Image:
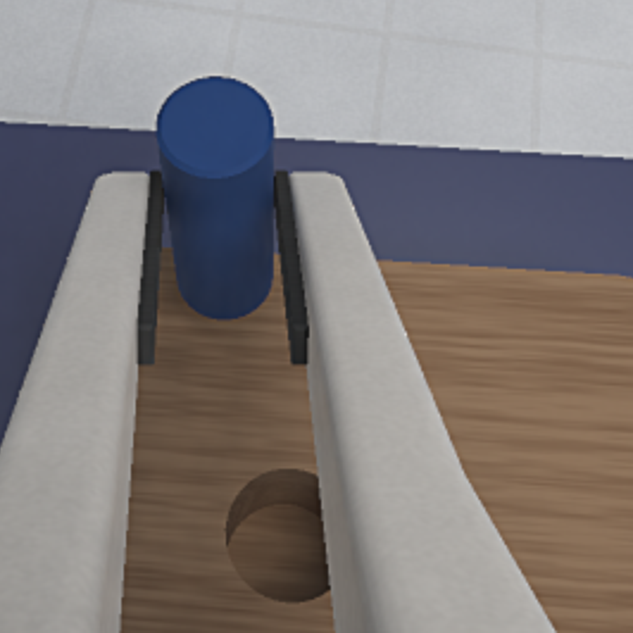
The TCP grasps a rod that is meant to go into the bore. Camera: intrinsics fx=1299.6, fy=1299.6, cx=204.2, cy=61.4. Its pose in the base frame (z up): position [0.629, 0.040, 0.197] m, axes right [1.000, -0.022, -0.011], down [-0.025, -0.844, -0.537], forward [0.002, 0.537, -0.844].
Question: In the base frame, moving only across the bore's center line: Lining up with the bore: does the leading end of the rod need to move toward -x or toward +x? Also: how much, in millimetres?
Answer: +x, 7.1 mm
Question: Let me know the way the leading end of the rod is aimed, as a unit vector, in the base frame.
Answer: [0.03, -0.03, -1.00]
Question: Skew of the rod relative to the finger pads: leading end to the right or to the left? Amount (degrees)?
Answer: right, 2°
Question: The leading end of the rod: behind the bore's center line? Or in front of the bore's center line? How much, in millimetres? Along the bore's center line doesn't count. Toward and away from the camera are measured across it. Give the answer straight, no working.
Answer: behind, 32.2 mm
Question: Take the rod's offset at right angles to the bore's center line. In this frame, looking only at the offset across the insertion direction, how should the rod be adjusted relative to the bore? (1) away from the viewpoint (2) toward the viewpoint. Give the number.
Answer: 2
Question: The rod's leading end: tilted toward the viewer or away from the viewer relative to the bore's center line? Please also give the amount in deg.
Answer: toward, 1°
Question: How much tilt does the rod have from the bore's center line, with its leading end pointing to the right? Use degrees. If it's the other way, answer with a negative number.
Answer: 2
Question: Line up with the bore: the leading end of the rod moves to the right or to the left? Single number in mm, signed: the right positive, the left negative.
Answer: 10.8
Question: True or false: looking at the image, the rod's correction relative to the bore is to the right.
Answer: True
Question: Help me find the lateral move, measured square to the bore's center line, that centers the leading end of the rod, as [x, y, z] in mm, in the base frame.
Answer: [7.1, -33.2, 0.0]
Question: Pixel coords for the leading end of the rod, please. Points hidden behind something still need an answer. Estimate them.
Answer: [224, 276]
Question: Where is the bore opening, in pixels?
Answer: [290, 533]
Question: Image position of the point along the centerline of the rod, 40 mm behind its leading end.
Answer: [214, 124]
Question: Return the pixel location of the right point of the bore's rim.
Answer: [355, 539]
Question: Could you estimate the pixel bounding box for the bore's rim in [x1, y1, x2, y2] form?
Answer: [225, 468, 354, 602]
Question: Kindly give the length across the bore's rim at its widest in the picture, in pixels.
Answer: 135 px
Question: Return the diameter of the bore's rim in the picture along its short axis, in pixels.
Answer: 128 px
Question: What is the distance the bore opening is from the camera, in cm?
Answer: 17.3 cm
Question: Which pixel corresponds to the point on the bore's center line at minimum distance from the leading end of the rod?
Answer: [291, 527]
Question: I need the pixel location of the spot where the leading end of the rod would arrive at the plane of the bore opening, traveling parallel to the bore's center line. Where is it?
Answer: [224, 286]
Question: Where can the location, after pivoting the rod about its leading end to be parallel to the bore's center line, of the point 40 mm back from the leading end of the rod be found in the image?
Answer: [225, 132]
